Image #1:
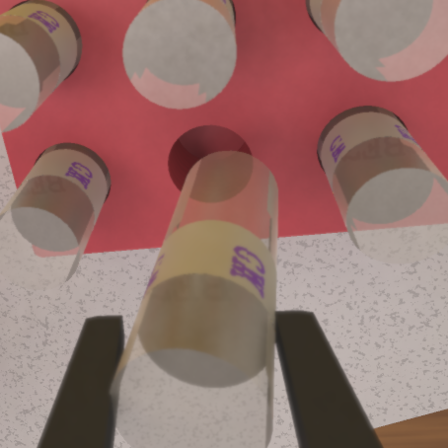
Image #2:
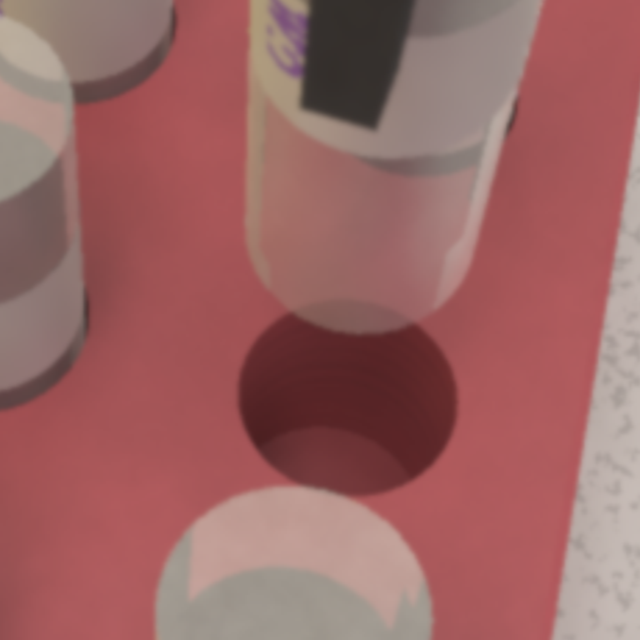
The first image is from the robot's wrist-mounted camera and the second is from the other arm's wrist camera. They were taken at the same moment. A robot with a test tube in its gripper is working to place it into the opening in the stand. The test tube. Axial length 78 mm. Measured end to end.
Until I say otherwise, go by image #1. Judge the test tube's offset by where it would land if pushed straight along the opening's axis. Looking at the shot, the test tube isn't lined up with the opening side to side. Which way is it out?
Right
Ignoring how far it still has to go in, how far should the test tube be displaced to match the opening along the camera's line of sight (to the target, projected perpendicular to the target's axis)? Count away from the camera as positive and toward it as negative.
+3.2 mm
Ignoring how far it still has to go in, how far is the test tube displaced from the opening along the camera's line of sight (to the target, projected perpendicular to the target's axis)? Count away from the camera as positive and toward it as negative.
-3.2 mm
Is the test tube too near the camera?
Yes
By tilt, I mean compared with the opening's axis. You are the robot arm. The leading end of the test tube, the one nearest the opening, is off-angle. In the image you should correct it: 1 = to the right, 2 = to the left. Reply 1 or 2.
2
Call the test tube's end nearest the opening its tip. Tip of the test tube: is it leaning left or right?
Right.
